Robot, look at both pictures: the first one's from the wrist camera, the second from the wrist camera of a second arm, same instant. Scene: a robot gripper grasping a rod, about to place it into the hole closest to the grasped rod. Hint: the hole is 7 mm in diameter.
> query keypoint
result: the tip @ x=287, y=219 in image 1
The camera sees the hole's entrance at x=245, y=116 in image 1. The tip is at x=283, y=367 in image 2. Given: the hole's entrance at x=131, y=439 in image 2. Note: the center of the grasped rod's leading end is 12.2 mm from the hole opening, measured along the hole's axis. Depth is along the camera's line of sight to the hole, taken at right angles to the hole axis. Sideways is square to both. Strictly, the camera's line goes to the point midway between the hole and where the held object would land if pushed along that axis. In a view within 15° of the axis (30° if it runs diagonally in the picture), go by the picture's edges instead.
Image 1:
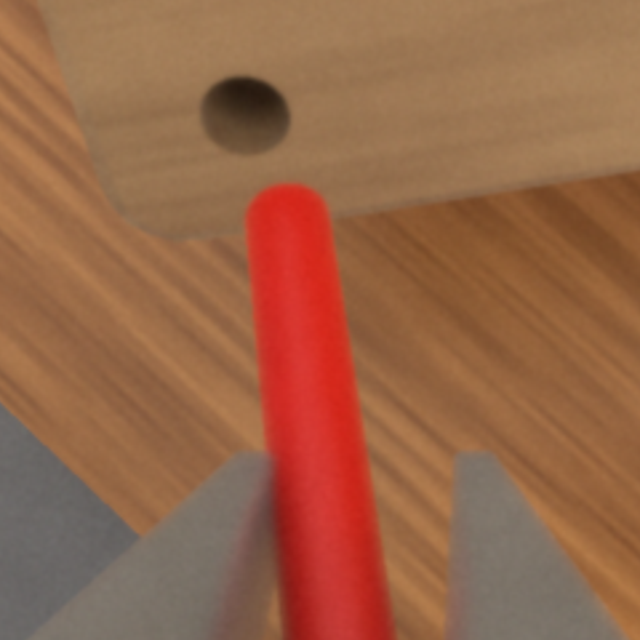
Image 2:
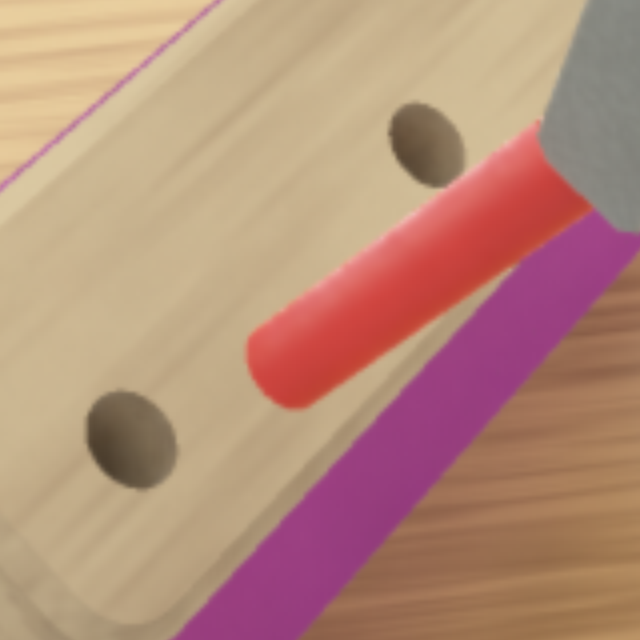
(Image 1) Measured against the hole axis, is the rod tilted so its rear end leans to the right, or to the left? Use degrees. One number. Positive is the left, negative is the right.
-8
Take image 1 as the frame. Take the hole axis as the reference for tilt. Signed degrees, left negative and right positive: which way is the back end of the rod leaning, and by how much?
+8°
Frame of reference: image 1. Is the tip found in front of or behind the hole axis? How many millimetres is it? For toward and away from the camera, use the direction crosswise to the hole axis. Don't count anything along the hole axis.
Behind, 0.8 mm
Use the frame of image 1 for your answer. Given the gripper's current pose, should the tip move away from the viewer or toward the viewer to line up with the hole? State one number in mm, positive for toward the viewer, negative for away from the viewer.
0.8
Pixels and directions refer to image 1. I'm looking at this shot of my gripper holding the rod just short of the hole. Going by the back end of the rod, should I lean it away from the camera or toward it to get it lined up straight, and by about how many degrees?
Away from the camera, 2°
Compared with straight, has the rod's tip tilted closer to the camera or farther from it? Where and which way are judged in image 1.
Farther from the camera.
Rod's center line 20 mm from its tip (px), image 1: x=307, y=381
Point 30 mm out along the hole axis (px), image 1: x=196, y=344
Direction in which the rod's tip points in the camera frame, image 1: [-0.15, -0.51, 0.85]
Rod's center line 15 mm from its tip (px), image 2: x=434, y=258
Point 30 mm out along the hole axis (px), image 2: x=380, y=257
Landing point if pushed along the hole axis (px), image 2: x=188, y=435
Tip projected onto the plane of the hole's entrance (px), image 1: x=301, y=135
